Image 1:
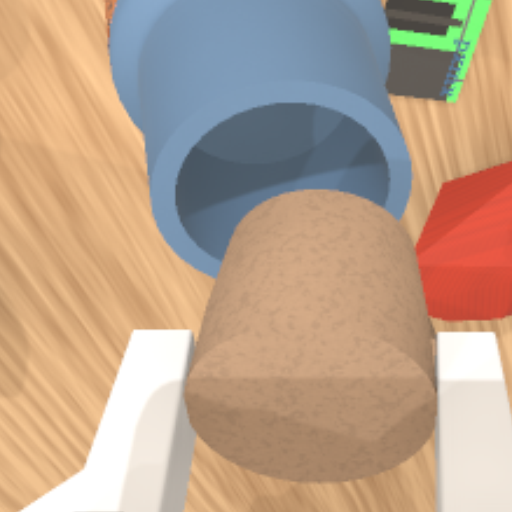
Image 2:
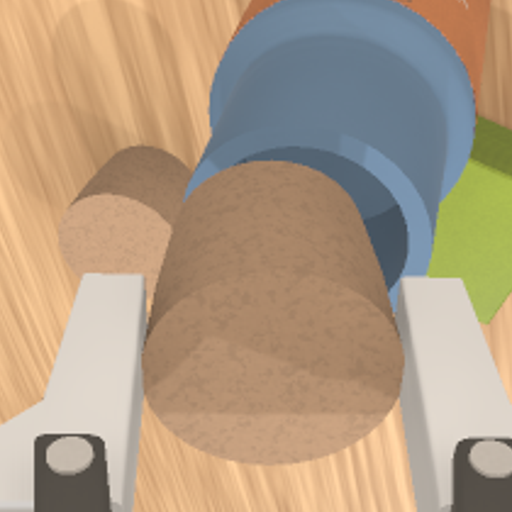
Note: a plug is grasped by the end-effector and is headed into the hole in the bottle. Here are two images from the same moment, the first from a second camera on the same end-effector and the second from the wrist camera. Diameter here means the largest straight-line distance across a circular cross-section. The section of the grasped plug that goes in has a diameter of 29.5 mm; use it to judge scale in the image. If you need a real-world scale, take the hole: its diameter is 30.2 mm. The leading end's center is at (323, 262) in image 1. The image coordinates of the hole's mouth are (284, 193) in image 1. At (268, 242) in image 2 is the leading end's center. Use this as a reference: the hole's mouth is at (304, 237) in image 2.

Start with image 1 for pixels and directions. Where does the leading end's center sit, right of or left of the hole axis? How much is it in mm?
3.0 mm right
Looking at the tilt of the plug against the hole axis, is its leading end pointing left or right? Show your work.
Leading end at (323, 262)
20 mm back along its center line: (315, 371)
If it were straight, that would be at (349, 368)
The difference has a component of 34.2 px left
At about 7.88 px/mm, that's 34.2 / 7.88 = 4.3 mm
Its rear end leans asin(4.3 / 20) = 12° that way, so its leading end points right
Answer: Right
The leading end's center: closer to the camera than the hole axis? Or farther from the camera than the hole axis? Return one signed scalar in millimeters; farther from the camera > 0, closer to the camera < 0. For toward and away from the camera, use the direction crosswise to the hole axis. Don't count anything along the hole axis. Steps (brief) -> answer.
Image 1: leading end at (323, 262), hole at (284, 193)
Image 2: leading end at (268, 242), hole at (304, 237)
Let g be the gap along the axis, d the offset away from image 1's camera, and s the offset to the right in image 1
s ≈ 3.0 mm
In image 1 it looks 10.3 mm out along the axis: 0.64 g + 0.77 d - 0.01 s = 10.3
In image 2 it looks 2.0 mm out along the axis: 0.6 g - 0.77 d + 0.24 s = 2.0
Solving: g = 9.4 mm, d = 5.6 mm
Answer: +5.6
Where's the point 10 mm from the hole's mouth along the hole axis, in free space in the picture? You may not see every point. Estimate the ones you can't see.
(295, 241)
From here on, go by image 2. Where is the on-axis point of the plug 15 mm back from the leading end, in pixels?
(270, 313)
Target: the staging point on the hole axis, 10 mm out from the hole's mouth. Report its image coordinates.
(291, 279)
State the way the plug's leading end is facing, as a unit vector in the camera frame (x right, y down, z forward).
[0.00, -0.66, 0.75]
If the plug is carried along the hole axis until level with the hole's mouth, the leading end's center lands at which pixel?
(281, 204)
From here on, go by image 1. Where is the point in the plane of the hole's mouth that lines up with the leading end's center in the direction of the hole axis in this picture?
(312, 218)
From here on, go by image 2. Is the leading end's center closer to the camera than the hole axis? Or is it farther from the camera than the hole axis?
Closer
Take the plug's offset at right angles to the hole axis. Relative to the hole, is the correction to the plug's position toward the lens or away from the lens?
Away from the lens
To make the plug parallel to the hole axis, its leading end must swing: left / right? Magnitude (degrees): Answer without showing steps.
12 deg right
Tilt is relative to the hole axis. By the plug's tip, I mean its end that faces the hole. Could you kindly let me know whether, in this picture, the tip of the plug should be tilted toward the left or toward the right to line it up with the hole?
The tip should be tilted toward the right.
